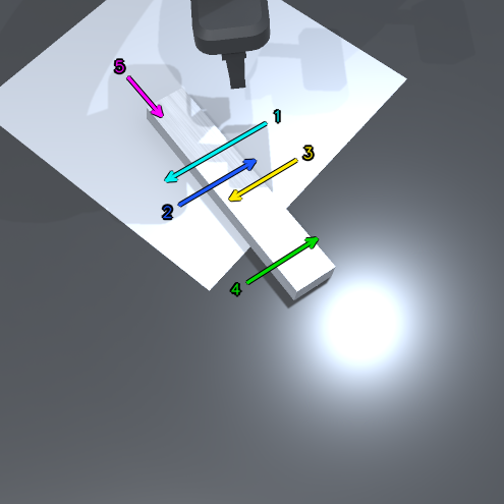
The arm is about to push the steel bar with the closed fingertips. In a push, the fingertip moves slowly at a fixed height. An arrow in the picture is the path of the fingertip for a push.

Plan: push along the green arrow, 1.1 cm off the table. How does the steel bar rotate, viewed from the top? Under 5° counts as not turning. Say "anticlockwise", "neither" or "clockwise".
anticlockwise
